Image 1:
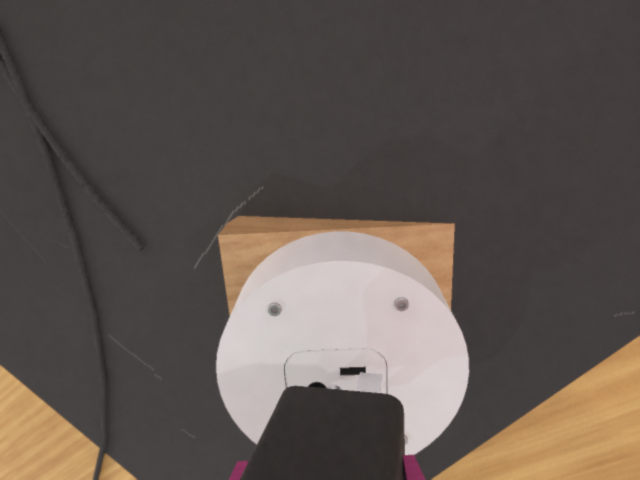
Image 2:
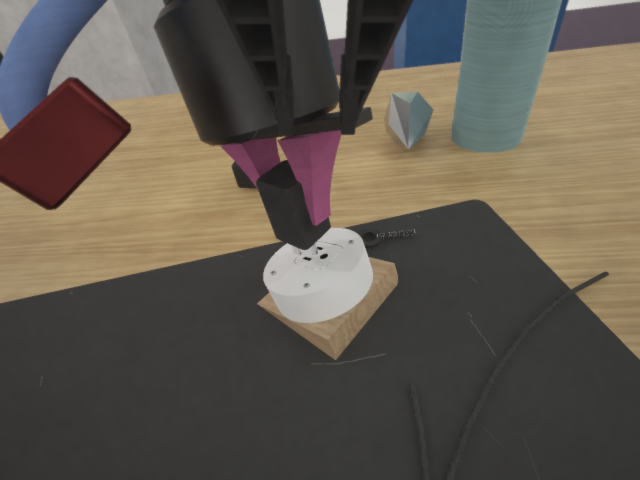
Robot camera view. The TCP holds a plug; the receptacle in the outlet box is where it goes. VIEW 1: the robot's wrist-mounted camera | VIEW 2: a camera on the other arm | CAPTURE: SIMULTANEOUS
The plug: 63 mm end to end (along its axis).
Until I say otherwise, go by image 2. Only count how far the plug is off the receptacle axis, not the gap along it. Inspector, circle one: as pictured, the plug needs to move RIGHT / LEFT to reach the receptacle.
Right
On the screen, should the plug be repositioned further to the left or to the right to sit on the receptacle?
It should be repositioned further to the right.
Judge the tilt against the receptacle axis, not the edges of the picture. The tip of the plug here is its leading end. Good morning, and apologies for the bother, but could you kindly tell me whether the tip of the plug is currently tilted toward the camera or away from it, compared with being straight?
Away
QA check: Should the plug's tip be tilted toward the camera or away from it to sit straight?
The tip should be tilted 10.9° toward the camera.
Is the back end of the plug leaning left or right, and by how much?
Right, 5.2°
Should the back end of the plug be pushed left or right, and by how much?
Left, 5.2°
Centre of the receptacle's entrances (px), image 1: [336, 389]
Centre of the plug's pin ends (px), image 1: [354, 392]
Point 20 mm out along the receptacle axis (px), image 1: [337, 440]
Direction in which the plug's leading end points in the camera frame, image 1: [0.23, -0.31, 0.92]
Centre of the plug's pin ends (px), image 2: [308, 250]
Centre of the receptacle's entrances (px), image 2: [318, 254]
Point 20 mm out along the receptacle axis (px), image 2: [308, 231]
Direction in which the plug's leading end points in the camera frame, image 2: [0.19, 0.74, 0.65]
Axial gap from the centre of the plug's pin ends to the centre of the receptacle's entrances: 4 mm
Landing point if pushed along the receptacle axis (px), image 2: [310, 255]
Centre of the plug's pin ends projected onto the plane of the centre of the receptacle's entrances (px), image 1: [354, 382]
